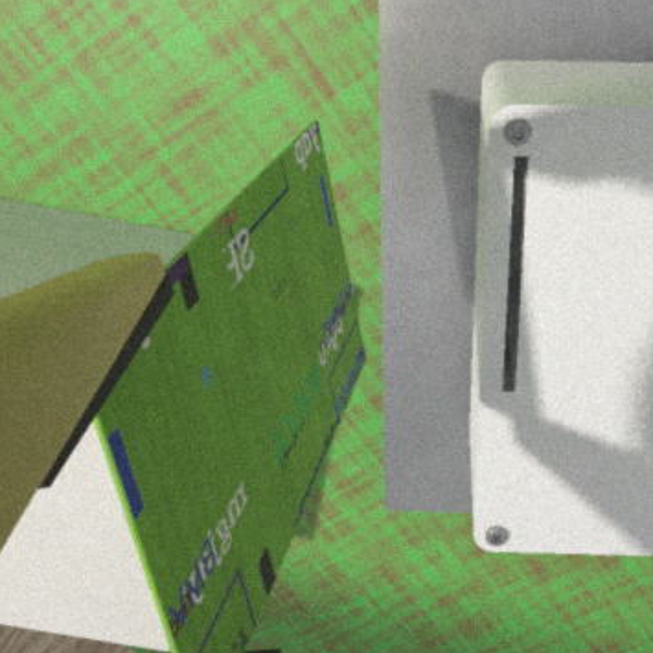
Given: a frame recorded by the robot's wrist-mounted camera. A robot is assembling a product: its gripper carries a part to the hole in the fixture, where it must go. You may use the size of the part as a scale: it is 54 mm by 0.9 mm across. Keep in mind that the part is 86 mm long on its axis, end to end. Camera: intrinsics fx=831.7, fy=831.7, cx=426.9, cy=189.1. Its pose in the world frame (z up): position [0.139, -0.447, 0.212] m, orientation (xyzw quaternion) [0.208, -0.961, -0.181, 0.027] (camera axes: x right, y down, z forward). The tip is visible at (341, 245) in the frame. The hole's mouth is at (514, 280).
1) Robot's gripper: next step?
Tilt the part's rear end 8 degrees right, pivoting on its tip. Twist it 9 degrees clockwise, as seen from its rear end. Shift the part 36.6 mm right and 8.1 mm away from the camera. Then push it straight in.
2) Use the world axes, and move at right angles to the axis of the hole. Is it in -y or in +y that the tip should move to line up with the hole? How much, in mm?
6.1 mm -y
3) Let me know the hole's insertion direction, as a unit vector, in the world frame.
[0.00, 0.00, -1.00]
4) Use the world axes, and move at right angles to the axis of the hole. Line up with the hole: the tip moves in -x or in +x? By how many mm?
36.9 mm -x
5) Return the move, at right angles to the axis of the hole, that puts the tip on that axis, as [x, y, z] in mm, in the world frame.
[-36.9, -6.1, 0.0]
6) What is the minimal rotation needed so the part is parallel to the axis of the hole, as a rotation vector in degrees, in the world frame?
[3, -7, 0]
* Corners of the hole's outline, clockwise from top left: (514, 155), (528, 156), (515, 391), (502, 391)
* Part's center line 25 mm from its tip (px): (306, 304)
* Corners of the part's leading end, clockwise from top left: (315, 126), (319, 126), (365, 353), (361, 353)
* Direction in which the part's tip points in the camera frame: [0.16, -0.35, 0.92]
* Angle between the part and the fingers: 8 degrees
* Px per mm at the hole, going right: 4.7
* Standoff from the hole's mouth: 3.8 mm
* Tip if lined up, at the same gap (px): (516, 288)
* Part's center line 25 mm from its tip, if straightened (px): (324, 305)
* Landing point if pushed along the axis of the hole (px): (343, 238)
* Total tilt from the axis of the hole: 8 degrees
